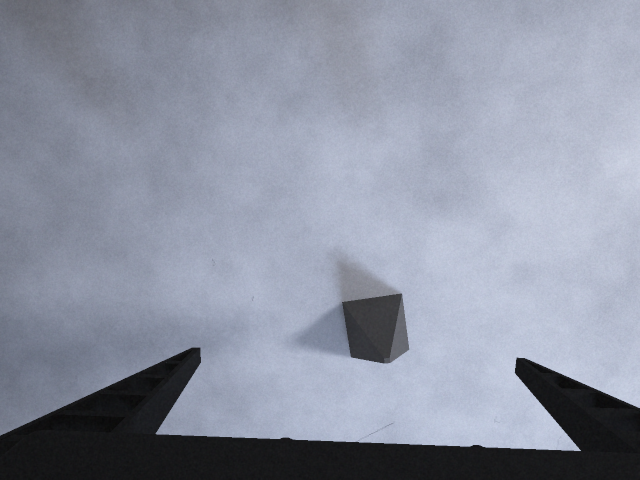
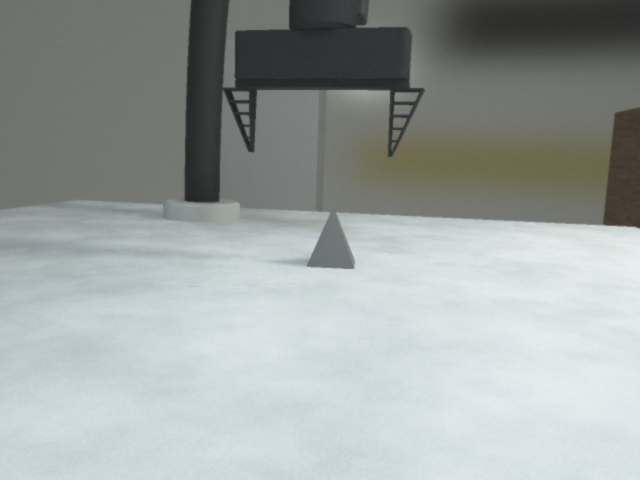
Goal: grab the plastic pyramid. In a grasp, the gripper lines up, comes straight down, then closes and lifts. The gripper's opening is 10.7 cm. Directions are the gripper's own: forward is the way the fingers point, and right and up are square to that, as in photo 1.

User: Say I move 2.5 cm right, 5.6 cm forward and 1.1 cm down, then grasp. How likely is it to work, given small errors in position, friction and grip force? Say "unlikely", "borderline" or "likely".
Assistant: borderline

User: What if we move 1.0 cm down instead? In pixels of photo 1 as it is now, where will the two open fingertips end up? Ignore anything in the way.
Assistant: [201, 381] and [512, 392]

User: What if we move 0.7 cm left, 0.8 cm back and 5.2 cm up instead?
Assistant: [160, 203] and [523, 211]

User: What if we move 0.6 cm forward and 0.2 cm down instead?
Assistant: [206, 353] and [506, 363]

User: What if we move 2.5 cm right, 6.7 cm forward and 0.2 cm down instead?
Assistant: [294, 298] and [495, 303]

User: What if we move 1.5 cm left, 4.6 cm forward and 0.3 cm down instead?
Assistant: [206, 312] and [430, 319]

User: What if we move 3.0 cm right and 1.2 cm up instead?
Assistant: [286, 324] and [611, 334]

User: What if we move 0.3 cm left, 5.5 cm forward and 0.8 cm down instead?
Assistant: [235, 316] and [448, 322]

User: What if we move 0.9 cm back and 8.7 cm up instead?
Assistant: [176, 78] and [569, 82]
